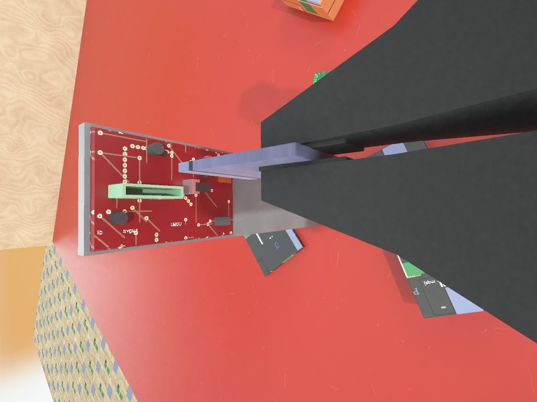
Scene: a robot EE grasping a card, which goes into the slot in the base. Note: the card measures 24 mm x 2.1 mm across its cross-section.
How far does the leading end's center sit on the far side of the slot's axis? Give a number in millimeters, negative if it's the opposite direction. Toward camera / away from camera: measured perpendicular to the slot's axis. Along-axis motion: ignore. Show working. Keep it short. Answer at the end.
Leading end at [218, 172], slot at [155, 191]
Gap along the axis ≈ 56.4 mm
Pushed straight in, it lands at [122, 184]
Its miss has a component of 32.1 px closer to the camera
Scale that way ≈ 2.38 px/mm
Offset = 32.1 / 2.38 = 13.5 mm
Final answer: -13.5
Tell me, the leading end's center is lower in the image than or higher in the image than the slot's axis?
Higher
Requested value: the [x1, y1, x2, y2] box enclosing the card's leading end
[178, 163, 248, 179]
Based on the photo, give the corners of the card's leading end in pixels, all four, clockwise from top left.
[178, 163], [248, 172], [248, 179], [178, 172]
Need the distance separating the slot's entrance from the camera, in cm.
12.7 cm
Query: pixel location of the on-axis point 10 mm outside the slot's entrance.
[168, 190]
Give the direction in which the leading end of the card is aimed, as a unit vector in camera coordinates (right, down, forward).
[-0.78, 0.02, 0.62]
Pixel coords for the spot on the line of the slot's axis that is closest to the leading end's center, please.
[253, 184]
